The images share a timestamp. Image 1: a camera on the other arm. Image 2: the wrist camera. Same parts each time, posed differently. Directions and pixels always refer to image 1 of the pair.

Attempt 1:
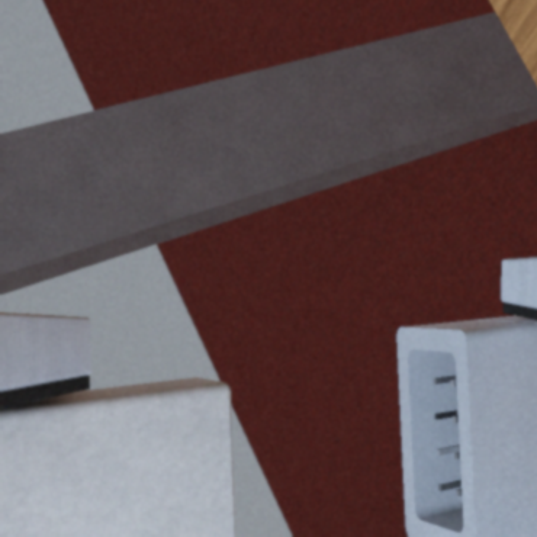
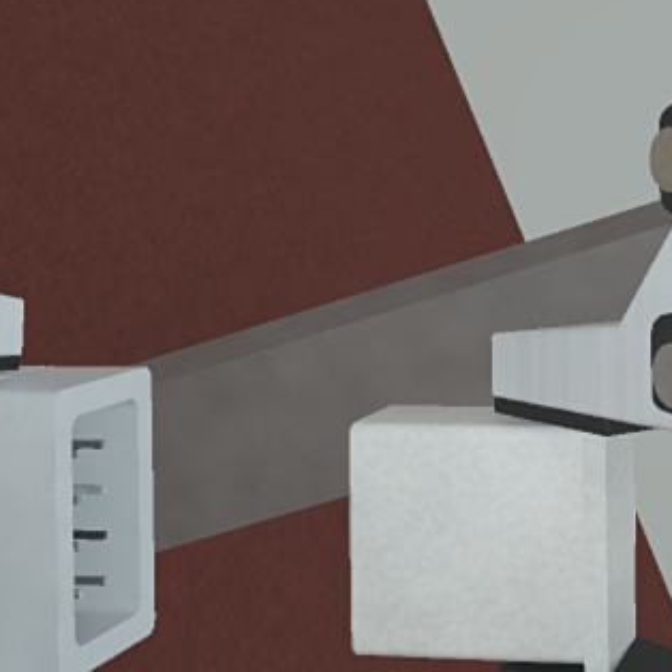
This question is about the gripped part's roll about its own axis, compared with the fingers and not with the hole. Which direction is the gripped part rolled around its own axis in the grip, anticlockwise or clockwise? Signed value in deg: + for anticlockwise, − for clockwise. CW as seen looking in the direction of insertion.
0
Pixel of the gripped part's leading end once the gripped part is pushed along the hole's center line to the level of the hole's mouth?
[434, 438]

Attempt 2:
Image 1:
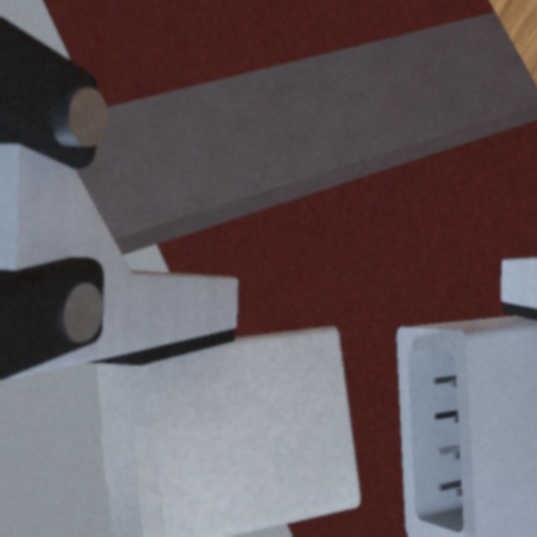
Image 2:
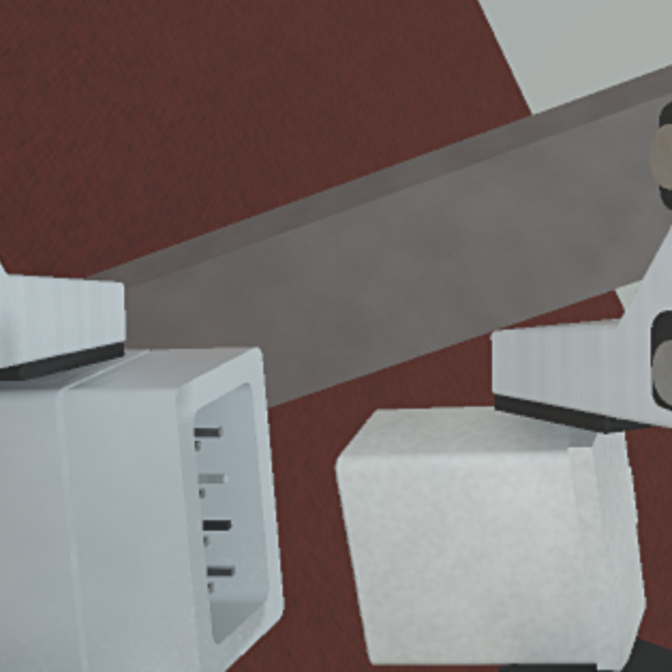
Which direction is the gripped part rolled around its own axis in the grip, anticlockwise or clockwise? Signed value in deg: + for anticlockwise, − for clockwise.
15
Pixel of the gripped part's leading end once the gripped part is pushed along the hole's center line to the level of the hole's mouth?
[418, 404]

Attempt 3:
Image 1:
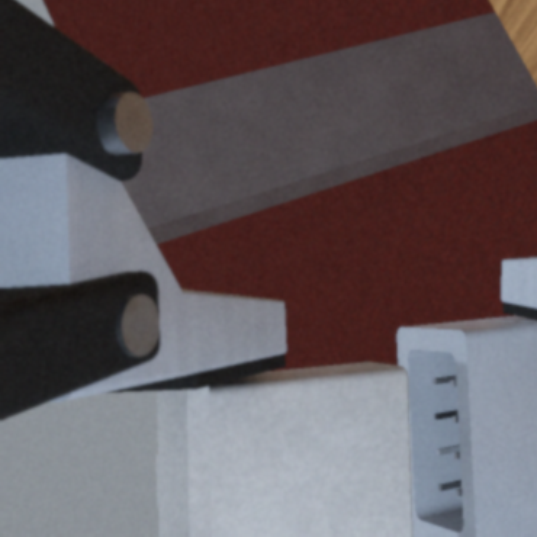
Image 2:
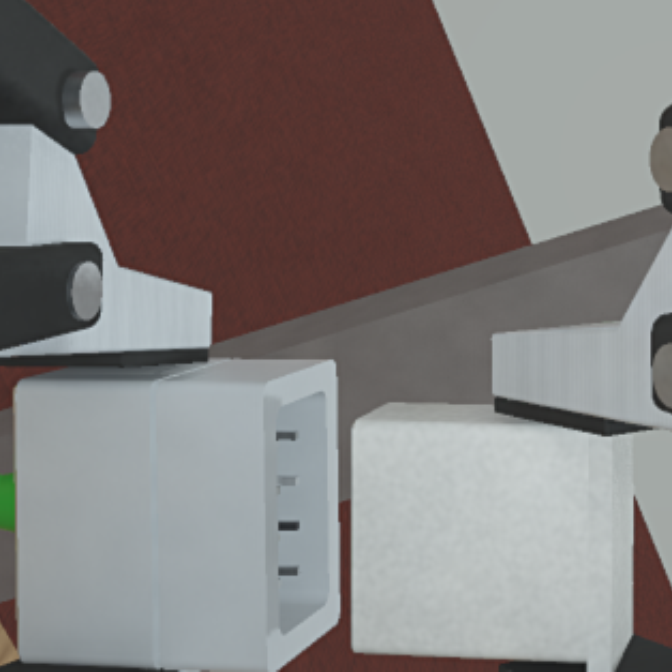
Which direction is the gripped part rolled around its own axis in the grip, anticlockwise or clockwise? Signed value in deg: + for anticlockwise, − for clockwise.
0
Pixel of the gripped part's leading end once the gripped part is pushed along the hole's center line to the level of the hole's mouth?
[456, 443]
